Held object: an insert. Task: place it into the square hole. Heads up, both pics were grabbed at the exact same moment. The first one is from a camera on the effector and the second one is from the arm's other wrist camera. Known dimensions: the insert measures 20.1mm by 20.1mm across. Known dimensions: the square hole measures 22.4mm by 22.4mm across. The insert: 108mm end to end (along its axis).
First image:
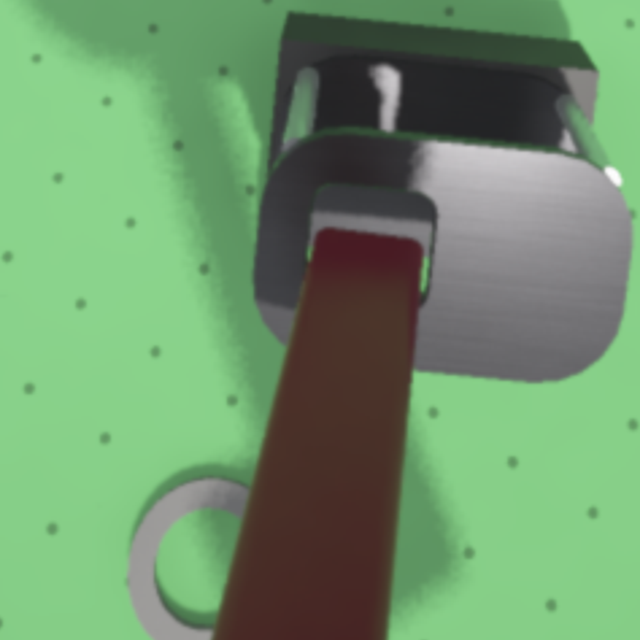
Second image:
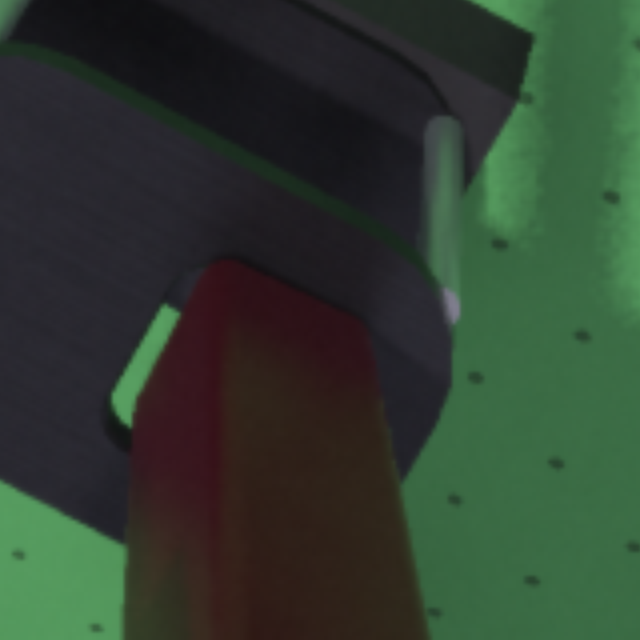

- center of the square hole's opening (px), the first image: [370, 248]
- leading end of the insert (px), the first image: [365, 281]
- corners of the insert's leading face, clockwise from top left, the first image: [315, 224], [426, 239], [415, 337], [307, 322]
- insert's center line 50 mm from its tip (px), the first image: [329, 493]
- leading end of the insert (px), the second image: [252, 375]
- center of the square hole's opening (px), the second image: [233, 392]
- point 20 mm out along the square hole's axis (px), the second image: [208, 506]
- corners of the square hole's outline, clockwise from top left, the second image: [191, 256], [374, 354], [274, 525], [92, 429]
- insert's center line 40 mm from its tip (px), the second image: [268, 593]
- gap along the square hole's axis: 3.5 mm
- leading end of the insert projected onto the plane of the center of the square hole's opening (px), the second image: [256, 358]
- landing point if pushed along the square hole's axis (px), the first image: [365, 272]
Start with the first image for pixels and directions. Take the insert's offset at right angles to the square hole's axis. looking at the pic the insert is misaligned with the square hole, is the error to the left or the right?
to the left
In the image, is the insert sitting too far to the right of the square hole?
No
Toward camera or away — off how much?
4.6 mm away from the camera.
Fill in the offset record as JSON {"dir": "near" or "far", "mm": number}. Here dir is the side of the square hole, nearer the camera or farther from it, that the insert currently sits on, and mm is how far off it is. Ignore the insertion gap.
{"dir": "far", "mm": 4.6}
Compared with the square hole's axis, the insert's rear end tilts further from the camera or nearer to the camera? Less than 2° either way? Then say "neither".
further
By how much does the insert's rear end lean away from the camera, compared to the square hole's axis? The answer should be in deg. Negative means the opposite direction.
7.6
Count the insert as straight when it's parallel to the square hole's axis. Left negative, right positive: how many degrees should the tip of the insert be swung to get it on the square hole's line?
-5.7°
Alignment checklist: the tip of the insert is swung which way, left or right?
right
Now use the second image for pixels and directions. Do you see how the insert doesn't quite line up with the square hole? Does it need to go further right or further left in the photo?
It needs to go further left.
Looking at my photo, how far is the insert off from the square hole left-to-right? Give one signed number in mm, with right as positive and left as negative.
+1.7 mm
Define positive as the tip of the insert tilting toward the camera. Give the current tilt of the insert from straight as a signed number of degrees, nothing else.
-6.3
